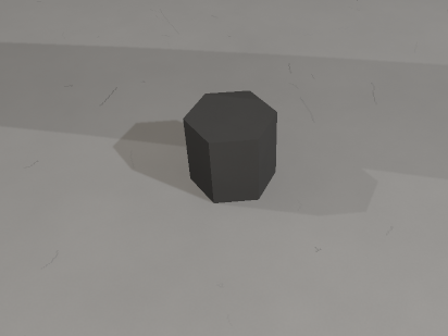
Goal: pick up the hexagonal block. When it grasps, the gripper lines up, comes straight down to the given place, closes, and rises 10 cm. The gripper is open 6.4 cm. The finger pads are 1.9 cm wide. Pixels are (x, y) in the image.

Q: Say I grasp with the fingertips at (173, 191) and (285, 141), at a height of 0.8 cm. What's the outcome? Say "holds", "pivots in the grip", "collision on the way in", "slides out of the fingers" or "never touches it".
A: holds
